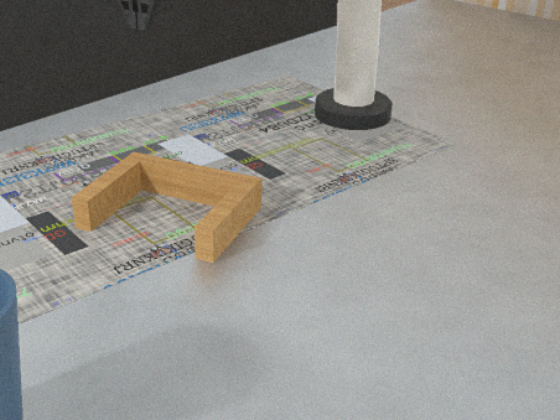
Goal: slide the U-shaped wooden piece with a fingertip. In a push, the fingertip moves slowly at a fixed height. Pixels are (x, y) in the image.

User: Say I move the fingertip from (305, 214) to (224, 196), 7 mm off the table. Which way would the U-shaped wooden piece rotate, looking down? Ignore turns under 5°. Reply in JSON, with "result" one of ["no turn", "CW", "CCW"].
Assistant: {"result": "CCW"}
